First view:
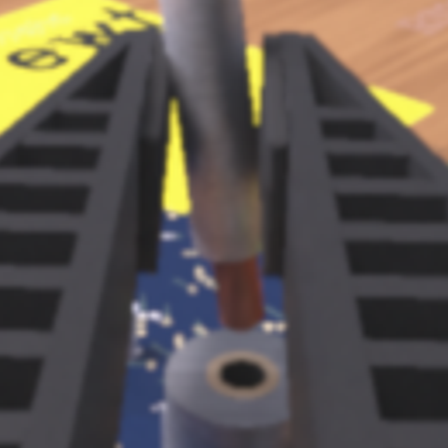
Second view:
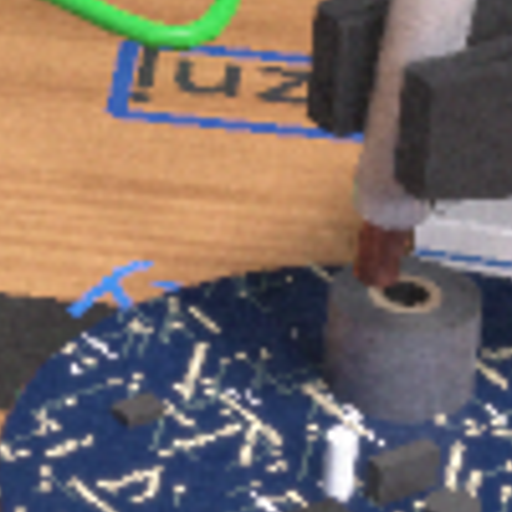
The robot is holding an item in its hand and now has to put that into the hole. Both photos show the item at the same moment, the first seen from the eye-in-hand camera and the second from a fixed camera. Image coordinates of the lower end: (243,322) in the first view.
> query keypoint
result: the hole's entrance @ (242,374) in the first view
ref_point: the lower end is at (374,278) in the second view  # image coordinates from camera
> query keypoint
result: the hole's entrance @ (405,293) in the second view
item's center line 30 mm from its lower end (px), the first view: (212,90)
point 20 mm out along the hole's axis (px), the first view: (248,218)
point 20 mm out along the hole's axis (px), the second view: (419,145)
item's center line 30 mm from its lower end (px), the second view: (417,71)
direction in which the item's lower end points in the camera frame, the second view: [-0.11, 0.85, 0.51]
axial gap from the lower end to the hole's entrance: 3.5 mm
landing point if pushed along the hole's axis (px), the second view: (372,304)
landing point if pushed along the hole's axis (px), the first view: (242,348)

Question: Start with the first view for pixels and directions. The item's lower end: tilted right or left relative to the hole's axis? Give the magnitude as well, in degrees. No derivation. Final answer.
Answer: right, 9°

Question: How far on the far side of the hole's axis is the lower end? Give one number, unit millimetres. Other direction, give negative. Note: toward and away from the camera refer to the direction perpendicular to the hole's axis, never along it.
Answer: 4.9

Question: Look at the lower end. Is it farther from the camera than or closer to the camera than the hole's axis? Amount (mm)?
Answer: farther, 4.9 mm

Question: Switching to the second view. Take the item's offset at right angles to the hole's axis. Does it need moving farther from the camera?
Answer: Yes.

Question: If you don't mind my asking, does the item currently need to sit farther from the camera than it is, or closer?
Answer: farther
